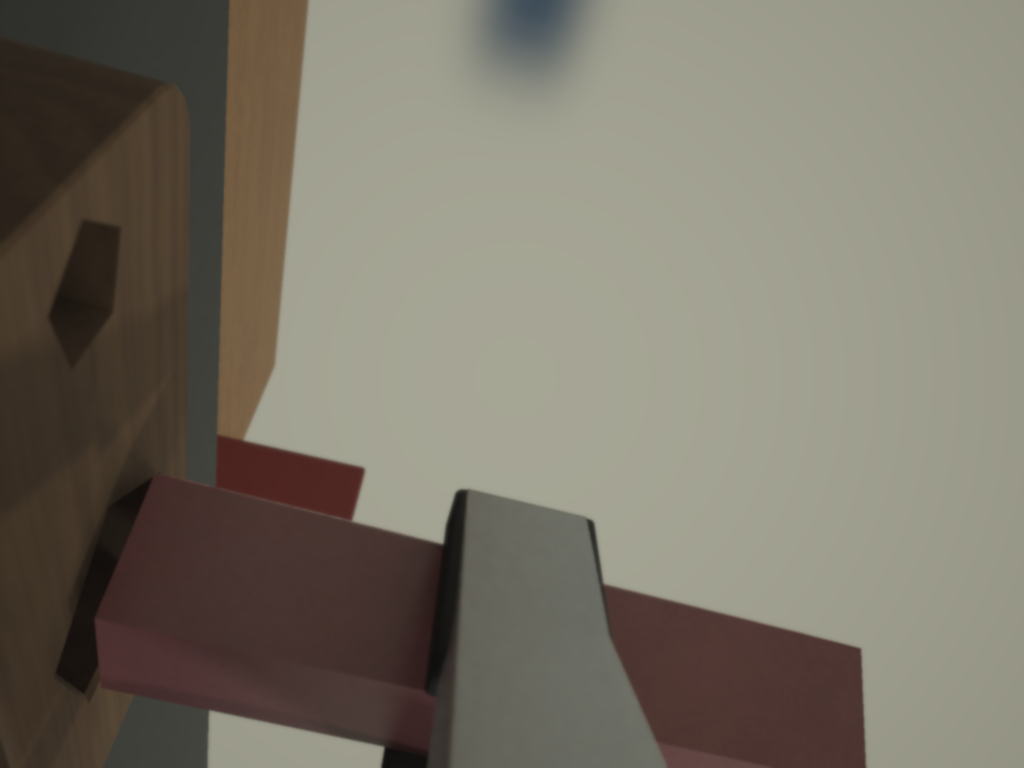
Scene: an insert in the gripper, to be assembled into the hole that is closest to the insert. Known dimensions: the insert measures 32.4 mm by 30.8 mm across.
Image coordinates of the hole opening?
[115, 585]
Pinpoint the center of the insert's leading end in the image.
[140, 568]
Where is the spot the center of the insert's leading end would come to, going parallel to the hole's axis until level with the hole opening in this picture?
[112, 562]
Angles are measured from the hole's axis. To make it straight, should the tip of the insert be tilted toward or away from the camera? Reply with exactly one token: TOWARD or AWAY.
AWAY
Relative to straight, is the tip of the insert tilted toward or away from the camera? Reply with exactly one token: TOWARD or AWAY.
TOWARD
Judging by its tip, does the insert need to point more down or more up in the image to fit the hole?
down
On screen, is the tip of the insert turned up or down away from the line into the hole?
up
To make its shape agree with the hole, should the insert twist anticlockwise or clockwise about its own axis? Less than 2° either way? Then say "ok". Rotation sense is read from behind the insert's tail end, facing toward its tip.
Anticlockwise
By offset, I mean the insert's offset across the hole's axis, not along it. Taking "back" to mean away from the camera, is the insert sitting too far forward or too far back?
too far forward
